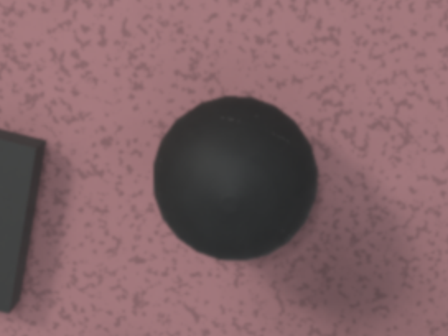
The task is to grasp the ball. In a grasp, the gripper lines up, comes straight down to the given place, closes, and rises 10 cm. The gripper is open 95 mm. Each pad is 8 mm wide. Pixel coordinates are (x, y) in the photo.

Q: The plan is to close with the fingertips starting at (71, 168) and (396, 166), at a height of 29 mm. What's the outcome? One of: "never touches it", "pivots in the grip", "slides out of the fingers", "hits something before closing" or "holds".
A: holds
